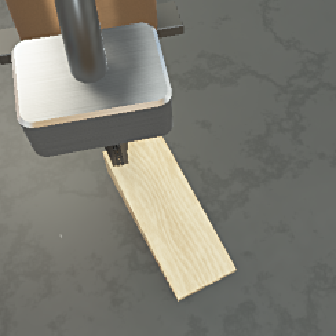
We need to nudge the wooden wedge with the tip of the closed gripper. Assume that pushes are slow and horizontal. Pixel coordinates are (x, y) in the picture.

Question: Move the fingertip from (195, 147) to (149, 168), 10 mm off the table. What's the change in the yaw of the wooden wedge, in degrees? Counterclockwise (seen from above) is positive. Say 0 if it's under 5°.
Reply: 19

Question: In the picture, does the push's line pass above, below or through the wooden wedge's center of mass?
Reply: Above it

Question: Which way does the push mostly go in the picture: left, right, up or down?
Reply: left
